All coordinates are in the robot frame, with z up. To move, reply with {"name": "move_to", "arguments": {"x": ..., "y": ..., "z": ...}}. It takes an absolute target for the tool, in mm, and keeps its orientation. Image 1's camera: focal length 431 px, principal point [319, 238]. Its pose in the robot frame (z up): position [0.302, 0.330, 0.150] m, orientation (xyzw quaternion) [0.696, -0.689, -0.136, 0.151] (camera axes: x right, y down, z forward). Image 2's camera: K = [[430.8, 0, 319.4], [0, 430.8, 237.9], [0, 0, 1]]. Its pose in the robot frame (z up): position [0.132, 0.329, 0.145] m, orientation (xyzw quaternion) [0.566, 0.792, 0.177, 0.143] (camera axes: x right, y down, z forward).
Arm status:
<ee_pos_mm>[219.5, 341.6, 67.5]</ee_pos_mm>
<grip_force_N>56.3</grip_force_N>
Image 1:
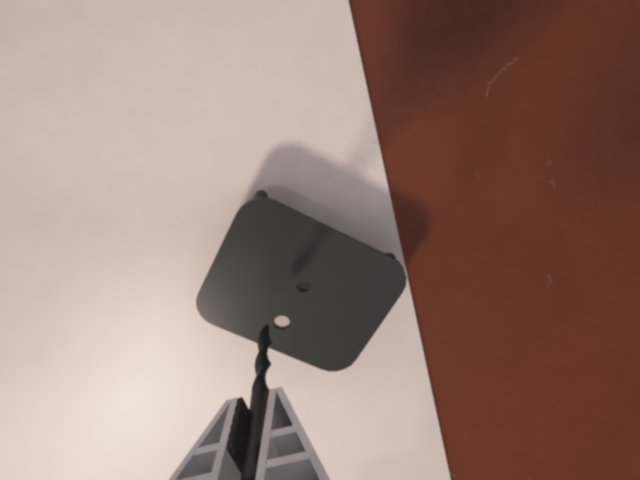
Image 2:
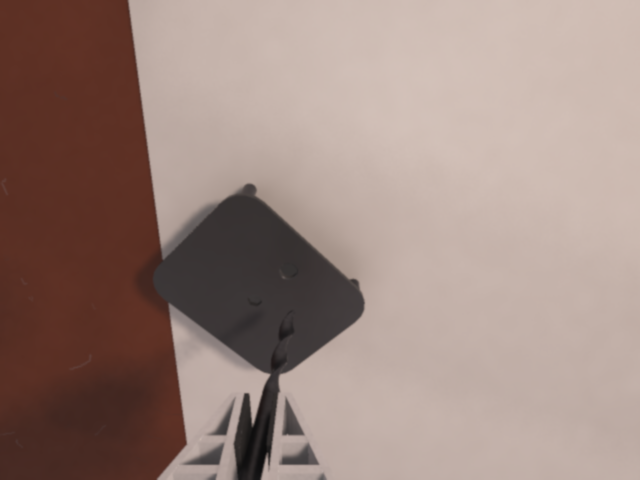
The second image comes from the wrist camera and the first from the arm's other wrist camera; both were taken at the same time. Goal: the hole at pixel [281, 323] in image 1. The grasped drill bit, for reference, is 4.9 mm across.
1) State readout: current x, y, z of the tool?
[219.5, 341.6, 67.5]

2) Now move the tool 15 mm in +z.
{"name": "move_to", "arguments": {"x": 219.5, "y": 341.6, "z": 82.5}}
